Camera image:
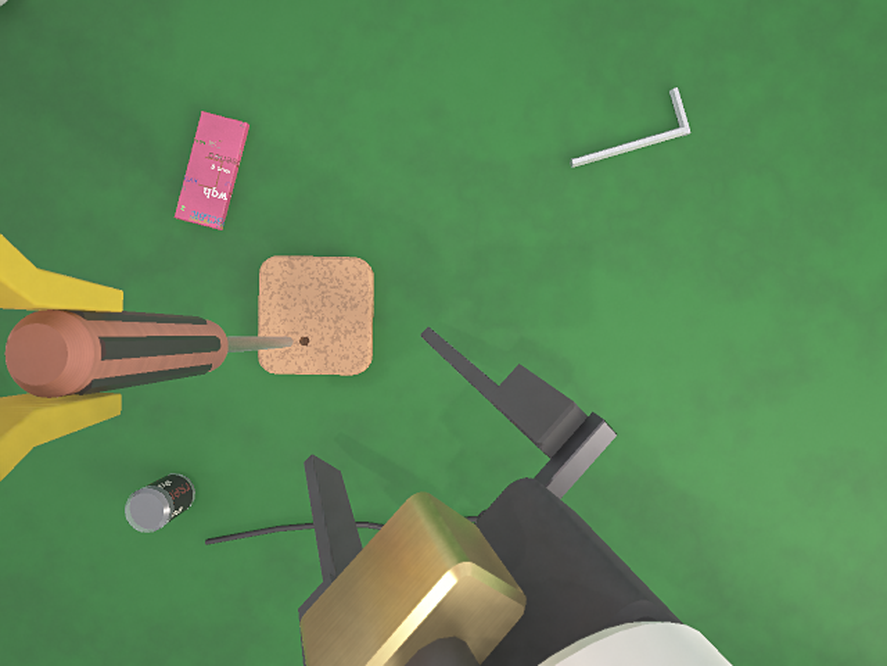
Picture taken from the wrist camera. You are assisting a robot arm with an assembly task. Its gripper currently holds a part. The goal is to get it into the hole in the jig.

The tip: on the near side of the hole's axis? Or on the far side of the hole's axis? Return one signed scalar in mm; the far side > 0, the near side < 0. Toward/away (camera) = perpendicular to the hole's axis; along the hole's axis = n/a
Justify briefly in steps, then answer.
Tip at (288, 341), hole at (304, 340)
Gap along the axis ≈ 27.8 mm
Pushed straight in, it lands at (303, 340)
Its miss has a component of 0.3 px to the far side
Scale that way ≈ 1.65 px/mm
Offset = 0.3 / 1.65 = 0.2 mm
Final answer: +0.2

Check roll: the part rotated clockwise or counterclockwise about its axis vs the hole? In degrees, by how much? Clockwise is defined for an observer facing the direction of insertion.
Hard to tell from this view: somewhere between 9° clockwise and 23° counterclockwise. A closer look or another angle would help.
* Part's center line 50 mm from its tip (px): (248, 343)
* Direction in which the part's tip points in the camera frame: [-0.01, 0.00, 1.00]
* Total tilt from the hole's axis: 0°
